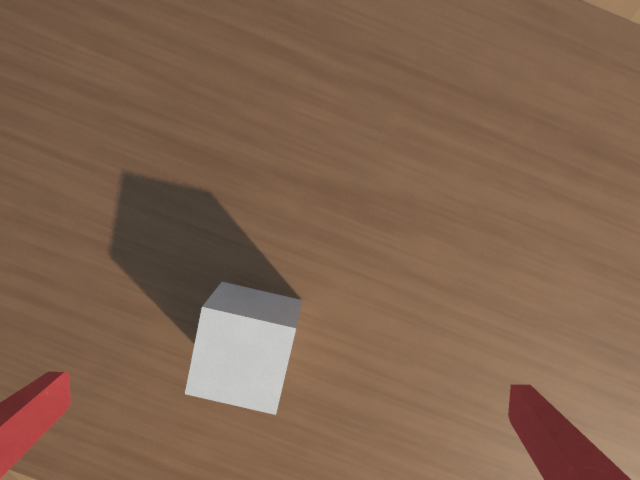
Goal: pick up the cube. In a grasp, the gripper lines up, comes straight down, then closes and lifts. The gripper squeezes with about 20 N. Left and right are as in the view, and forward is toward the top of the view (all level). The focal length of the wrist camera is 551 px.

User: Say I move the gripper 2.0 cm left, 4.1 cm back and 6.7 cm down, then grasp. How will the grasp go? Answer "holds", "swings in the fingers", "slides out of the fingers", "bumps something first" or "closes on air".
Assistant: closes on air

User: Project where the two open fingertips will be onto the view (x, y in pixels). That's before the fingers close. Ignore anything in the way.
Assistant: [113, 410] and [385, 418]
